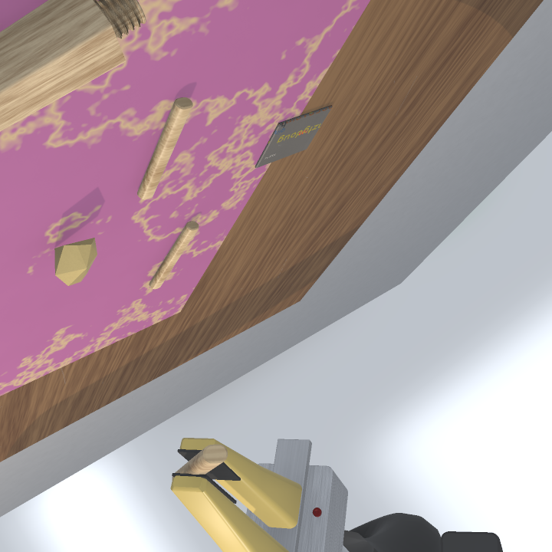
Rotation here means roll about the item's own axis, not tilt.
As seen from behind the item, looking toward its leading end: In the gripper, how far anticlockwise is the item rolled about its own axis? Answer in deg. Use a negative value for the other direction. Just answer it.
-17.1
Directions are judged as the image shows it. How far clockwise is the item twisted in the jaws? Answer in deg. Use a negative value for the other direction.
-17.1
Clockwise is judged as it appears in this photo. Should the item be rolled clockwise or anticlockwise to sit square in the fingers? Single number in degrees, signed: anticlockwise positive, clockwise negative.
-17.1
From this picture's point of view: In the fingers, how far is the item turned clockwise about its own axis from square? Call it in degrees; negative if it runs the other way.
-17.1
